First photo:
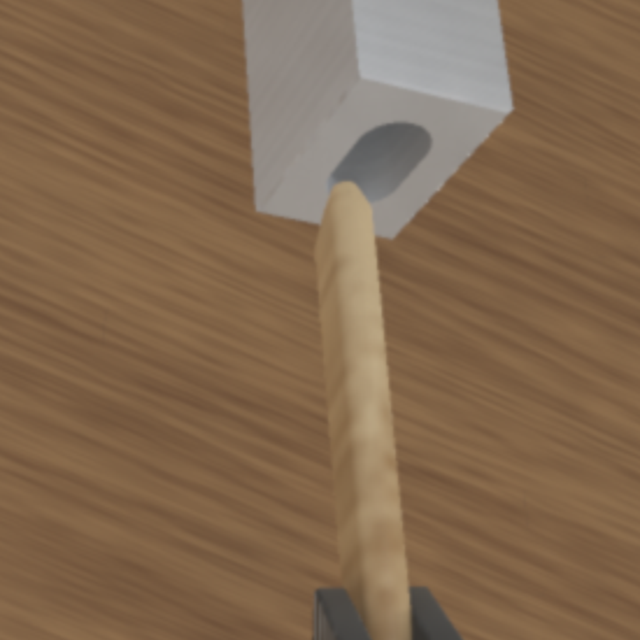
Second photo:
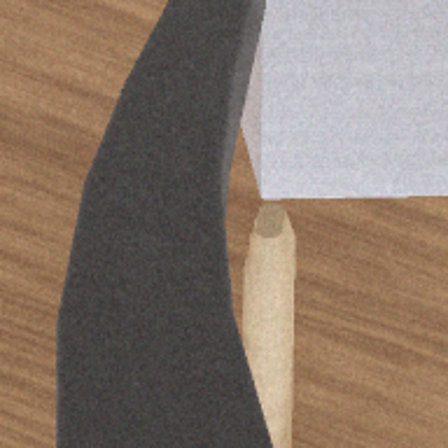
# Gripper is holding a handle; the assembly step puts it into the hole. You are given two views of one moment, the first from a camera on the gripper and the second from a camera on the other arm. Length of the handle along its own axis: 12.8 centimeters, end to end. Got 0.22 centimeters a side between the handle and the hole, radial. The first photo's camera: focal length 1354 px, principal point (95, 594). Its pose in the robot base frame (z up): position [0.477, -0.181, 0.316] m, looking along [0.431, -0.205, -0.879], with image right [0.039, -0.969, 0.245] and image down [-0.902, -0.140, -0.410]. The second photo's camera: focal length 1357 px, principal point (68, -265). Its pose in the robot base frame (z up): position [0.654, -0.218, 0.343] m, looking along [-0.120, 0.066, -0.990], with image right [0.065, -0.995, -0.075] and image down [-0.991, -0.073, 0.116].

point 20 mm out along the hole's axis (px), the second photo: (331, 300)
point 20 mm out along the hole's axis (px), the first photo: (392, 309)
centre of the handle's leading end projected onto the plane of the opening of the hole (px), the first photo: (334, 139)
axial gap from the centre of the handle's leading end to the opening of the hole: 8 mm

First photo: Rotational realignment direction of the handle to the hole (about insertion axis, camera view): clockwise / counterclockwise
clockwise
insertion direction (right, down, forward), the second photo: [-0.02, -0.98, -0.20]
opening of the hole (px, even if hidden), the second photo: (335, 133)
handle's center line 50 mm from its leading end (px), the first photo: (376, 609)

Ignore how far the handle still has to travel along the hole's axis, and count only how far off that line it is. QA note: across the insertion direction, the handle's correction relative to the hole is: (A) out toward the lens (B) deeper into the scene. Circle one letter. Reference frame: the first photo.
B

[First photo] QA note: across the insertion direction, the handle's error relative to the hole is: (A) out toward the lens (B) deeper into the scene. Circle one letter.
A

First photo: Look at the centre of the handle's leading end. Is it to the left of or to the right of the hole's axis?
left
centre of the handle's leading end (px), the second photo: (270, 220)

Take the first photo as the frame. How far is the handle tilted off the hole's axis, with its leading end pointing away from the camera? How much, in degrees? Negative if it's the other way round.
0
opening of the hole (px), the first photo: (377, 165)

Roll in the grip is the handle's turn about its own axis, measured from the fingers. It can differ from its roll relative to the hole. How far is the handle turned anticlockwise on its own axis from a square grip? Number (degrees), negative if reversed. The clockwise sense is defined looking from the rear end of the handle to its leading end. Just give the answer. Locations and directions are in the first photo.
-4
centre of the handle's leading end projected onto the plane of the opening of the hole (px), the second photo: (271, 147)
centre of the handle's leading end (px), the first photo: (340, 200)
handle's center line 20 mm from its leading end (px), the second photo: (268, 385)
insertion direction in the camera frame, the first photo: [-0.01, -0.94, 0.34]
